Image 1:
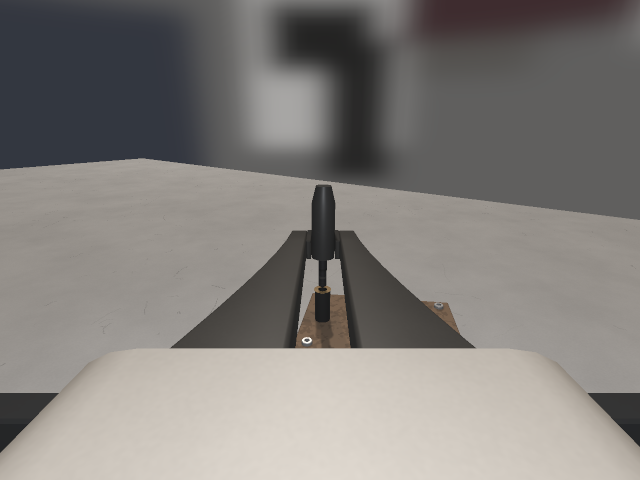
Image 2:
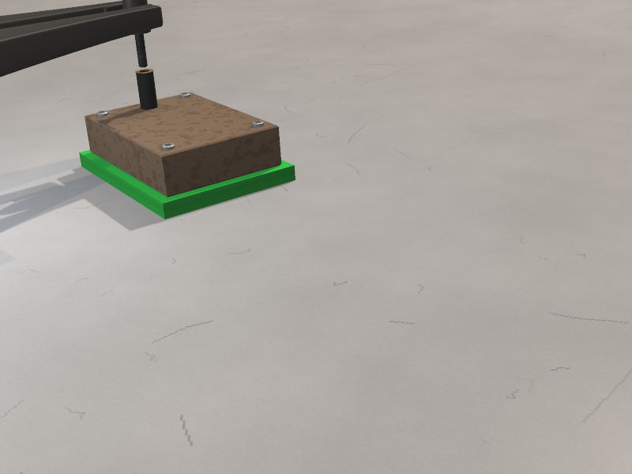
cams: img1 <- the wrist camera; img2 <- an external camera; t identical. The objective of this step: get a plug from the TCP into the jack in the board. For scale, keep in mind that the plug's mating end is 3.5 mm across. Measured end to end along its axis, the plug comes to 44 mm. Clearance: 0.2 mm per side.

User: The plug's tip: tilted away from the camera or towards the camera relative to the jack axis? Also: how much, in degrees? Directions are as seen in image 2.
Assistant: away, 0.6°
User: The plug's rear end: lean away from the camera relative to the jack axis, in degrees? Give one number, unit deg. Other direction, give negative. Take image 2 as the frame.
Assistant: -0.6
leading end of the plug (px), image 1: (322, 285)
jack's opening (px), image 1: (322, 289)
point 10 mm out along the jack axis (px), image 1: (322, 268)
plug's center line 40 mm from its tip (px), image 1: (323, 196)
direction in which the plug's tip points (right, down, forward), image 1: [-0.01, 0.94, 0.34]
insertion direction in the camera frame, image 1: [0.00, 0.94, 0.34]
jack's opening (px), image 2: (144, 71)
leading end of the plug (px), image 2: (143, 66)
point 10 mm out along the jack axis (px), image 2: (141, 46)
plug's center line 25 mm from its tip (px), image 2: (135, 3)
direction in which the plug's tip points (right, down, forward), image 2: [0.05, 0.91, 0.41]
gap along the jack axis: 1.7 mm
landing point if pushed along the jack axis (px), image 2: (143, 71)
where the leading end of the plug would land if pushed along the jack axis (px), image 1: (322, 289)
